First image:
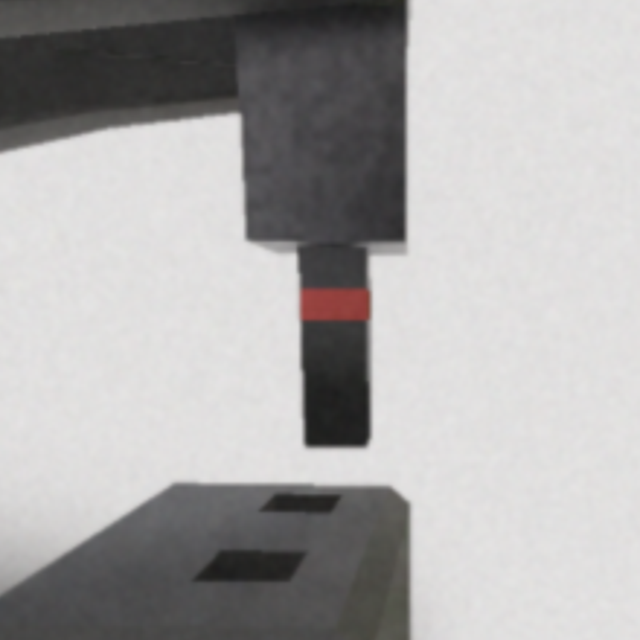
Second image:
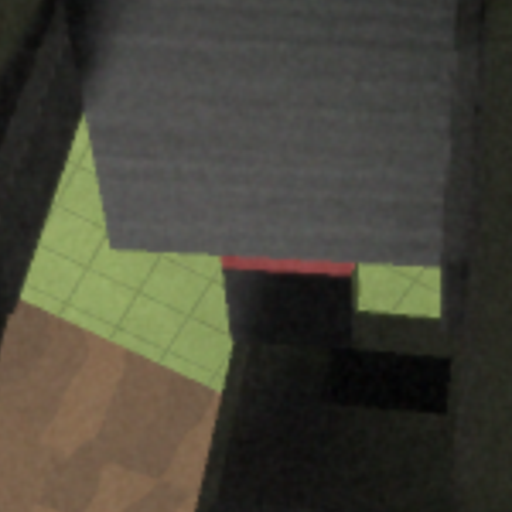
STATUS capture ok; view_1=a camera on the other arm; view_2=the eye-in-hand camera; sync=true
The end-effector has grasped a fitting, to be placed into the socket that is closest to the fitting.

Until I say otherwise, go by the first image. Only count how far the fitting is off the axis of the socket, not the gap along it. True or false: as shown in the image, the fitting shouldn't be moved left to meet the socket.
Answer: False
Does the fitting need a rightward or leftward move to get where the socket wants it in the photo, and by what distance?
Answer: Leftward, 3.2 mm
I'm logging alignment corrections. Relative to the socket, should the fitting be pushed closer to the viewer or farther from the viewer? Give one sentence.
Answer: It should be pushed closer to the viewer.
